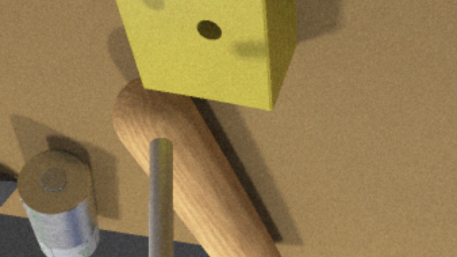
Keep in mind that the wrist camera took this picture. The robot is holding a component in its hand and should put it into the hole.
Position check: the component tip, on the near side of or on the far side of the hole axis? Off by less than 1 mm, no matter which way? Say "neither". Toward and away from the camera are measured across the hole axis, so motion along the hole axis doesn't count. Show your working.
Tip at (161, 142), hole at (209, 30)
Gap along the axis ≈ 23.5 mm
Pushed straight in, it lands at (198, 67)
Its miss has a component of 37.5 px to the far side
Scale that way ≈ 2.9 px/mm
Offset = 37.5 / 2.9 = 12.9 mm
Answer: Far side
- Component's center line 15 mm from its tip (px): (161, 206)
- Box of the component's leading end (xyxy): [149, 136, 172, 148]
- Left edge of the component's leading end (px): (150, 141)
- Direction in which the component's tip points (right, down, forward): [-0.01, -0.93, 0.38]
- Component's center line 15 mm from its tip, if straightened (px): (133, 200)
